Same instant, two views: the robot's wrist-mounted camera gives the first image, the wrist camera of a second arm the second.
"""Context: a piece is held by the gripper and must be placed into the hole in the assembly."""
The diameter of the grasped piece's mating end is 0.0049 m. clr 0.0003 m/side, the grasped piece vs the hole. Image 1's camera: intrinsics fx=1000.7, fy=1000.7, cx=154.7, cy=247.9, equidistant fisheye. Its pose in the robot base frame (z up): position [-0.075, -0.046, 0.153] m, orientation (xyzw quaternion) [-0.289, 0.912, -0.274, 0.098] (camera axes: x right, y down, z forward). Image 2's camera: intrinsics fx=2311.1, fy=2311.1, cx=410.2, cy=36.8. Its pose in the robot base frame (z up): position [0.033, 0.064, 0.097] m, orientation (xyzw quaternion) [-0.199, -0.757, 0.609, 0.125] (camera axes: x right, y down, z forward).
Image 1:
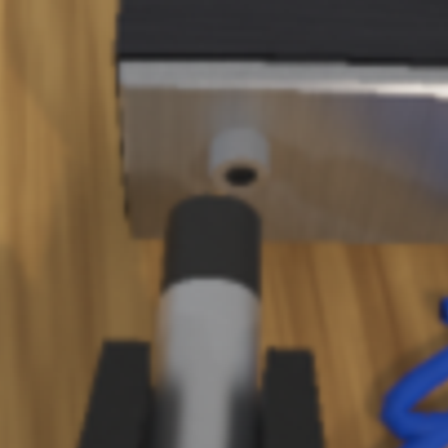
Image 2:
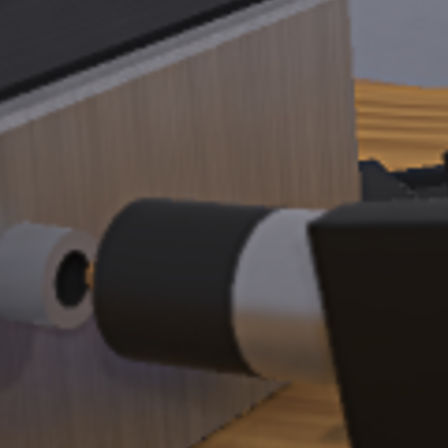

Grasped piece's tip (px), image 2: (99, 274)
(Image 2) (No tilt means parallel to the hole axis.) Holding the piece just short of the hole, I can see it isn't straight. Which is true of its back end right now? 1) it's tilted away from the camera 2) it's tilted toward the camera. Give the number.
2
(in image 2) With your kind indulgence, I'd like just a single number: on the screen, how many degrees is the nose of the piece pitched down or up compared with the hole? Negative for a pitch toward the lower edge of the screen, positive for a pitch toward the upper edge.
-2°
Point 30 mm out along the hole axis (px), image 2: (355, 320)
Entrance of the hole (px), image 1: (240, 176)
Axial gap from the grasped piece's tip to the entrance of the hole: 6 mm
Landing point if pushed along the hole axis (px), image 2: (42, 266)
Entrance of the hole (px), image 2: (73, 279)
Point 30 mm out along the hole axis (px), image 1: (244, 345)
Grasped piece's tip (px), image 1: (215, 198)
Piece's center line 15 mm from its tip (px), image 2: (236, 288)
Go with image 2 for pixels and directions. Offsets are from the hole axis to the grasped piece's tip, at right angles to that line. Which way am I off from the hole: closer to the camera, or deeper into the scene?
Closer to the camera.
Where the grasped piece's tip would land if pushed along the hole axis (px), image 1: (215, 165)
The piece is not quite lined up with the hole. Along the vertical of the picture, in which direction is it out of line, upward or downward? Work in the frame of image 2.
Upward
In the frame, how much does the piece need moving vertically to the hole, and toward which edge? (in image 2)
1 mm, toward the bottom edge
